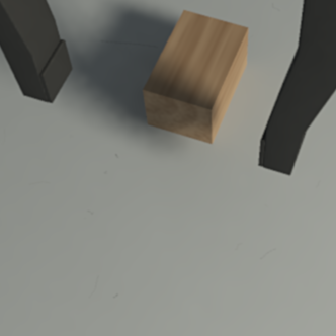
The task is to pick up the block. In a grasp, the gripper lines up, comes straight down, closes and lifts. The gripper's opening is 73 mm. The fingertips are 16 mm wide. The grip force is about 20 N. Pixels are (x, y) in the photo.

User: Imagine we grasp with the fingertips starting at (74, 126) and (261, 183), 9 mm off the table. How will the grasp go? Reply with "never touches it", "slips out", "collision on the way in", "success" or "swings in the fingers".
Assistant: never touches it
